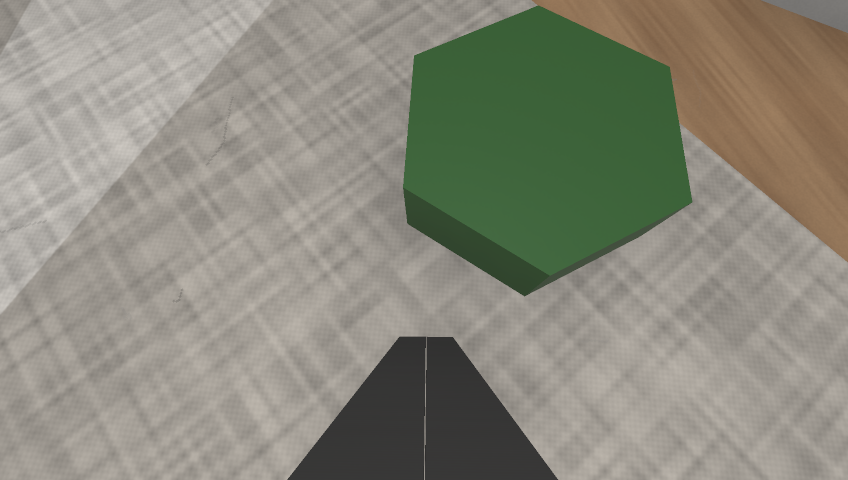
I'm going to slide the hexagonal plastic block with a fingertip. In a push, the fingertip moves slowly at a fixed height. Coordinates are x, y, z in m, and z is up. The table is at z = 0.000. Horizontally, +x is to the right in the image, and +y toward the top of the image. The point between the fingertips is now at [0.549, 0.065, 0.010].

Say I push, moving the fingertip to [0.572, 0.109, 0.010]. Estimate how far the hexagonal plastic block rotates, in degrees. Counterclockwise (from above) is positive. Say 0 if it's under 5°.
0
